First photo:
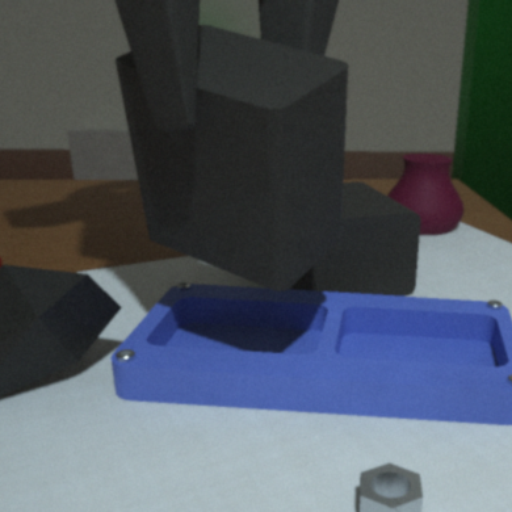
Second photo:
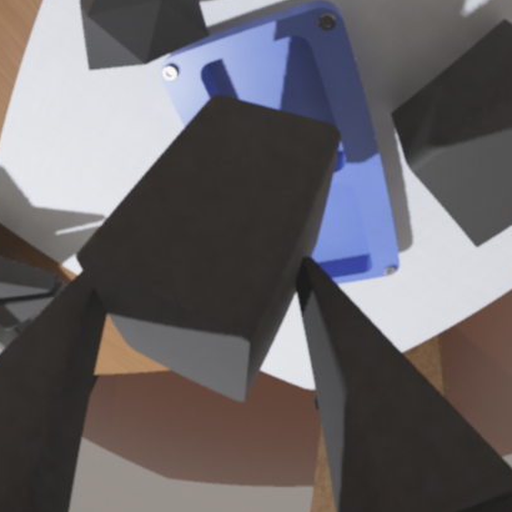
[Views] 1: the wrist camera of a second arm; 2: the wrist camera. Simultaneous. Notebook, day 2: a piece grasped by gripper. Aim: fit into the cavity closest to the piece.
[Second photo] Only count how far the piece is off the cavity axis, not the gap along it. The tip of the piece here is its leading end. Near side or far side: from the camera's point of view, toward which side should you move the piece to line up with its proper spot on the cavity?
Near side

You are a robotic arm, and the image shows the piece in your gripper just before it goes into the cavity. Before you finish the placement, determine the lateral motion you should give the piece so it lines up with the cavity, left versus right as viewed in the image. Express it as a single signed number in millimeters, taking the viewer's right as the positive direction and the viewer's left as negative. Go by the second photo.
-1 mm

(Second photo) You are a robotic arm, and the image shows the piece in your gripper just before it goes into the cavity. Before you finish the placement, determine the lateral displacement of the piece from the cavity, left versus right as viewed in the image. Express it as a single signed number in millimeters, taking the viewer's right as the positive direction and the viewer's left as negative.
+1 mm

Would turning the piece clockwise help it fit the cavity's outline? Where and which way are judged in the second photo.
No.

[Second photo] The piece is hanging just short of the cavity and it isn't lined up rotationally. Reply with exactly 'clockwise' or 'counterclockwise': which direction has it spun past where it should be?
clockwise

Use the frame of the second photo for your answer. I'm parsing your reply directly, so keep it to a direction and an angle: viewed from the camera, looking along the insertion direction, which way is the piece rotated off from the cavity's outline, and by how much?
clockwise 24°

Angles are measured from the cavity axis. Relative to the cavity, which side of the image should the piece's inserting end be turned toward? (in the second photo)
Left

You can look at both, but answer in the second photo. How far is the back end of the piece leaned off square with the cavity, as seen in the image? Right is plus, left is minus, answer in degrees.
-14°

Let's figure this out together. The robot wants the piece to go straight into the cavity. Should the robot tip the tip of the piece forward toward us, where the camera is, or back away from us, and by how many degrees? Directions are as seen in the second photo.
Back away from us, 10 degrees.

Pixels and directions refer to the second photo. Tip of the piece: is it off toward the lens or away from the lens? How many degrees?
Toward the lens, 10°

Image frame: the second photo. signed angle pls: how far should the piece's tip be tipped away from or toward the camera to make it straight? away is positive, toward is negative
+10°
